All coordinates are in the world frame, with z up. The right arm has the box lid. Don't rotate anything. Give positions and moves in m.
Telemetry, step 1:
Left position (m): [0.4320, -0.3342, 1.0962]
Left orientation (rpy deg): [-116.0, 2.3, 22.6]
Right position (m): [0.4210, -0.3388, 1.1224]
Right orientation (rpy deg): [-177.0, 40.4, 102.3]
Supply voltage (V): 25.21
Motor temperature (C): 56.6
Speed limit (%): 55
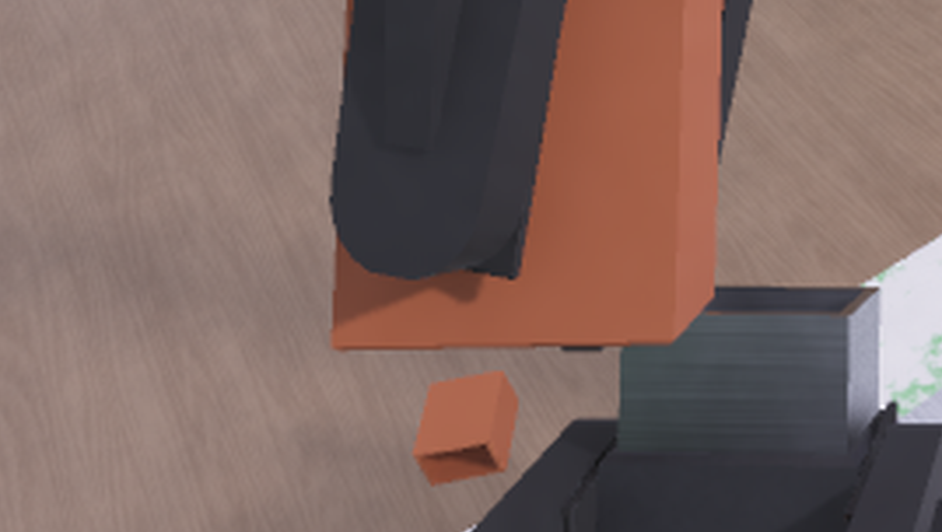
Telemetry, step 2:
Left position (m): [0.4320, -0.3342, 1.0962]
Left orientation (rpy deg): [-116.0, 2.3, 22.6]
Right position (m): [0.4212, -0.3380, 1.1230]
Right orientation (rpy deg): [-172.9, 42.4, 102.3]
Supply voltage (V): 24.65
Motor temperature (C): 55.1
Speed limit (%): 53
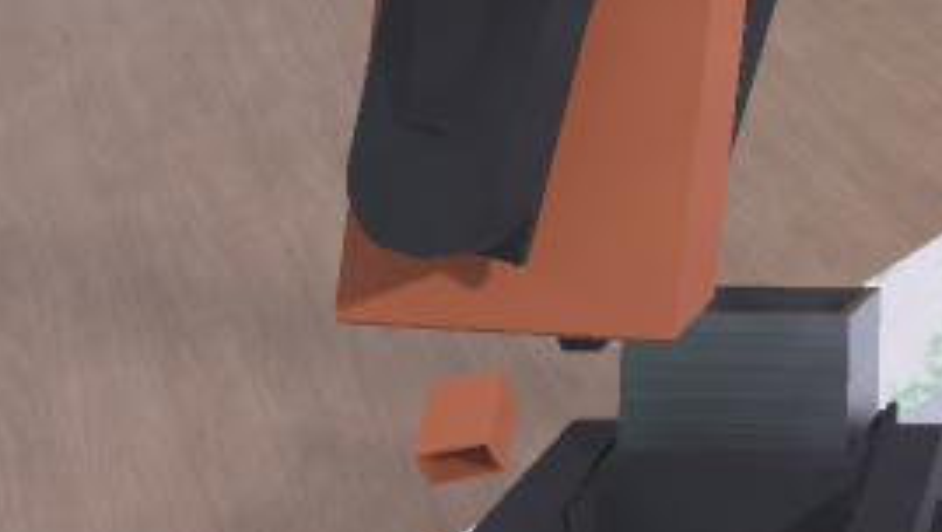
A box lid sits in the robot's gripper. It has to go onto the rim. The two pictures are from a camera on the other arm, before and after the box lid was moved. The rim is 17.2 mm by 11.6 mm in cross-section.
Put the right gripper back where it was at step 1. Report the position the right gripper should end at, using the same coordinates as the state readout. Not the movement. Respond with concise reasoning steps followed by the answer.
Now at [0.4212, -0.3380, 1.1230]
Move by [-0.0002, -0.0008, -0.0006]
x: 0.4212 - 0.0002 = 0.4210
y: -0.3380 - 0.0008 = -0.3388
z: 1.1230 - 0.0006 = 1.1224
Answer: [0.4210, -0.3388, 1.1224]
